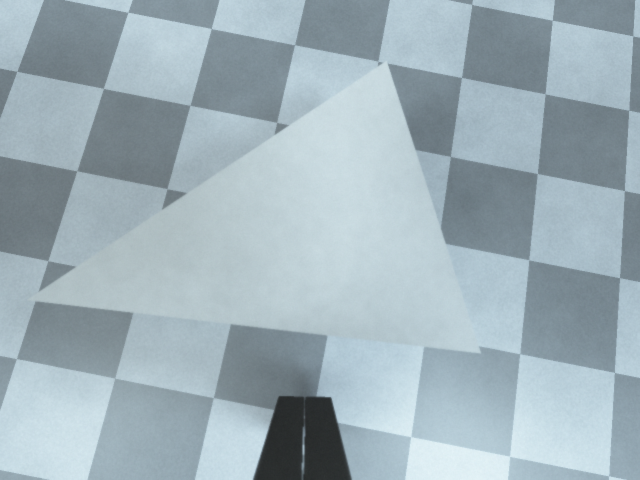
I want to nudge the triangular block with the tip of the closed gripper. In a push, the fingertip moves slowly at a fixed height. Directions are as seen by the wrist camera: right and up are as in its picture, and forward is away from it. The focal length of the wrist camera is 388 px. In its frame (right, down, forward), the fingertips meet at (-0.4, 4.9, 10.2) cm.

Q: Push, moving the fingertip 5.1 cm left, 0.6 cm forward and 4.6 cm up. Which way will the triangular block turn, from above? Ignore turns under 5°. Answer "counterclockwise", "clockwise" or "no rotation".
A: clockwise

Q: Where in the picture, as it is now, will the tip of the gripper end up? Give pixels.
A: (123, 252)

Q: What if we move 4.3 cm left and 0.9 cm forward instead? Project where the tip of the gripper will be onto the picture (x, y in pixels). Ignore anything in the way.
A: (154, 412)

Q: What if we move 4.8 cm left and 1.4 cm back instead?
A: (90, 458)
